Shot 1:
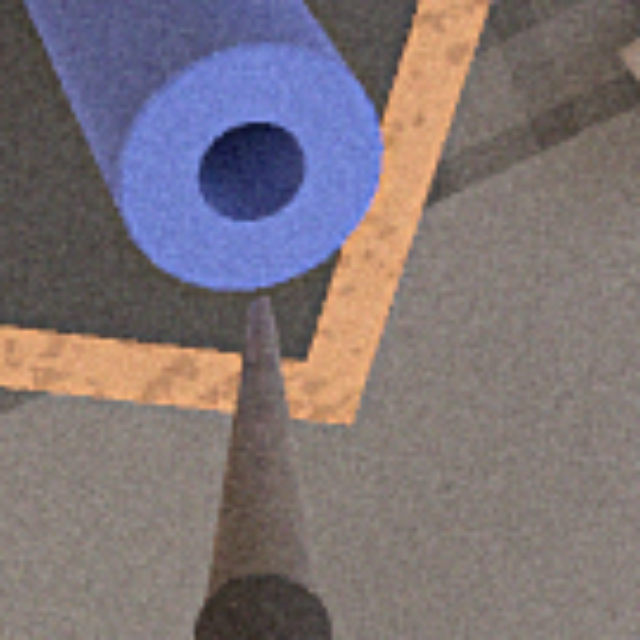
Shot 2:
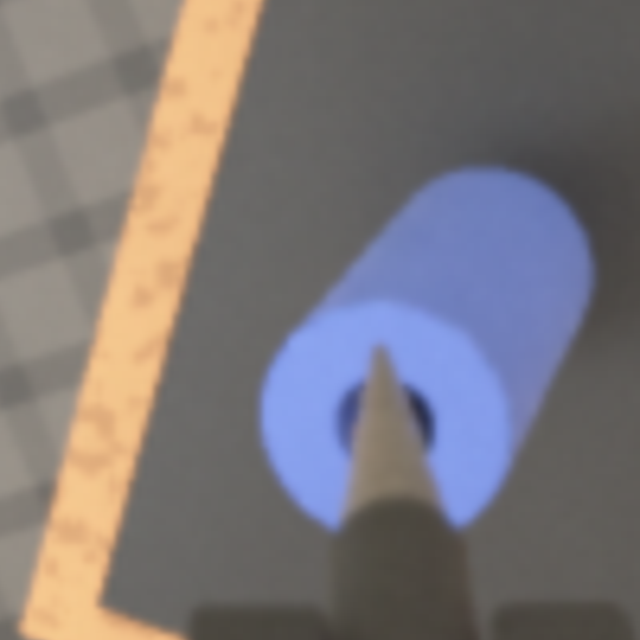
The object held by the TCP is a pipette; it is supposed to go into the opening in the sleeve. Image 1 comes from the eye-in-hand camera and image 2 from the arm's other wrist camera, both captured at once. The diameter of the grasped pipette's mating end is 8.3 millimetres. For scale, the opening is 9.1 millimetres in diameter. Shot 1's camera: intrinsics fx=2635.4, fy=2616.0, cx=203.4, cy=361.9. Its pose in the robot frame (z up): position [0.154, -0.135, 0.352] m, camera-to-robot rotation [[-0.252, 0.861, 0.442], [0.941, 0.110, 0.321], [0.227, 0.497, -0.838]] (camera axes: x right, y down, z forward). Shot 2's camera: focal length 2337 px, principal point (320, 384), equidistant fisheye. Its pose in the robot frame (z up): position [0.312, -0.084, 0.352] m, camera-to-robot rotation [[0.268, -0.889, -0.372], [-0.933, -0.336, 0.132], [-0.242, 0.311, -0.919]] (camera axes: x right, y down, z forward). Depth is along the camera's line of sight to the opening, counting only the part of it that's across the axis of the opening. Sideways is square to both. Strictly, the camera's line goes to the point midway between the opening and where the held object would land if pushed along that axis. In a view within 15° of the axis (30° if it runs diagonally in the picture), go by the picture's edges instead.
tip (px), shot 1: (261, 304)
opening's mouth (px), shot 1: (252, 171)
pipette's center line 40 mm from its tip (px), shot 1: (263, 593)
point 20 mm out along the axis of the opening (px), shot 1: (316, 286)
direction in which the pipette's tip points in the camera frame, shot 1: [0.01, -0.51, 0.86]
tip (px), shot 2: (380, 352)
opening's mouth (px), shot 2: (385, 426)
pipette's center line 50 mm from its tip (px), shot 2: (399, 596)
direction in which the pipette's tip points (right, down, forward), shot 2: [0.00, -0.32, 0.95]
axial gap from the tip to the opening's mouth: 6.5 mm
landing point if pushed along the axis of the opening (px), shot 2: (396, 330)
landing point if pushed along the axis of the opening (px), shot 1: (241, 267)
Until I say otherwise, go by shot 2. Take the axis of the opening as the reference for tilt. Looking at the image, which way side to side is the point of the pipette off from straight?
Left
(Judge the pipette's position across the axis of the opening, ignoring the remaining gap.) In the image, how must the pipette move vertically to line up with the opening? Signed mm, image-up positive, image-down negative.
-8.9 mm
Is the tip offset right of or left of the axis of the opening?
right
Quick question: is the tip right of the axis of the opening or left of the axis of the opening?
right
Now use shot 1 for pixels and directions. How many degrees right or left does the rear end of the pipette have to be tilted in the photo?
12.8° right.
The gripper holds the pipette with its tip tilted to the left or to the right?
The tip is tilted to the right.
